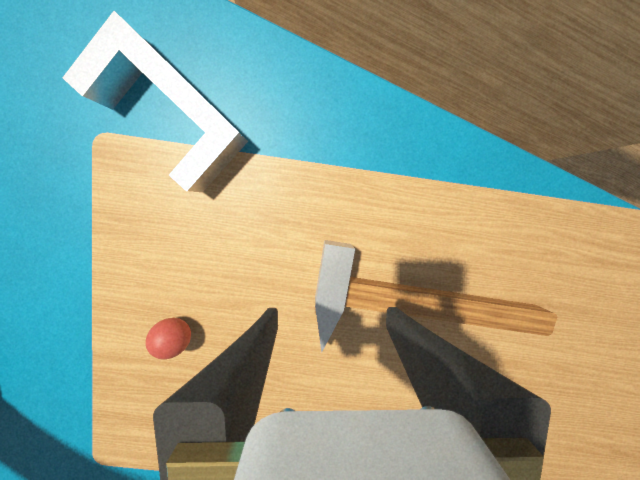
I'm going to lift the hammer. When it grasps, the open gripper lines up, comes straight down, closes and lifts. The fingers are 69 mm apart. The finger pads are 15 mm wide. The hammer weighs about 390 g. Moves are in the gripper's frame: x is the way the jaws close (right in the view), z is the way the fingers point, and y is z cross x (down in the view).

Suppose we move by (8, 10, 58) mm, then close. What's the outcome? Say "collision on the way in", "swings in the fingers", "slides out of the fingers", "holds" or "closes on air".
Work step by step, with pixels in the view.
Open fingertips: (297, 298) and (375, 297)
Their height above the table: 13 mm
Way in: a finger hits the hammer at (376, 305).
Answer: collision on the way in
